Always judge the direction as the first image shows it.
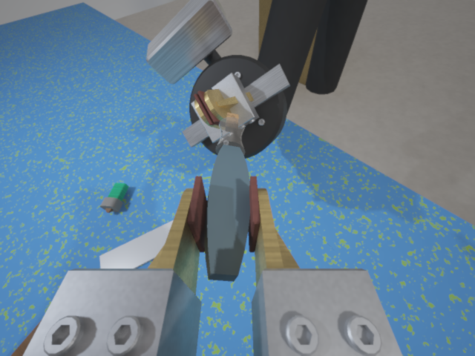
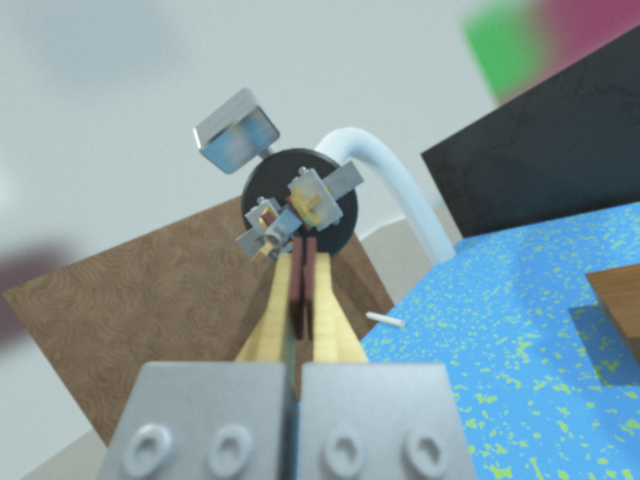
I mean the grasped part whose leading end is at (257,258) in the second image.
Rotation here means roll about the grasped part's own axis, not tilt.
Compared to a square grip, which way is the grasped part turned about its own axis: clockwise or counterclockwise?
clockwise
